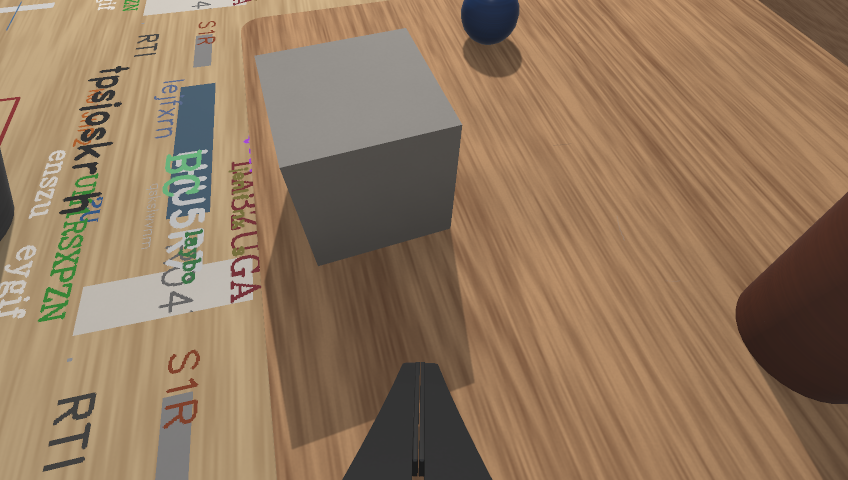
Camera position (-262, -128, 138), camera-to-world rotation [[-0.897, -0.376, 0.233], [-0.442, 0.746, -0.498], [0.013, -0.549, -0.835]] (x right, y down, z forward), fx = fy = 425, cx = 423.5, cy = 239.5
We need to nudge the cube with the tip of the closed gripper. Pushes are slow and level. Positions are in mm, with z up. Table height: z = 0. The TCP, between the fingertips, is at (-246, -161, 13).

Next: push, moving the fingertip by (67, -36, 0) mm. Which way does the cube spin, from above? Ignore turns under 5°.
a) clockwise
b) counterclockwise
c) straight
a

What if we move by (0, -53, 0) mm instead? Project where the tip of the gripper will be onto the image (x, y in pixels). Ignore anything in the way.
(487, 234)

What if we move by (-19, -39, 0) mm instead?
(524, 288)

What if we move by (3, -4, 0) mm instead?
(416, 352)

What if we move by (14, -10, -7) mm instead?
(395, 328)
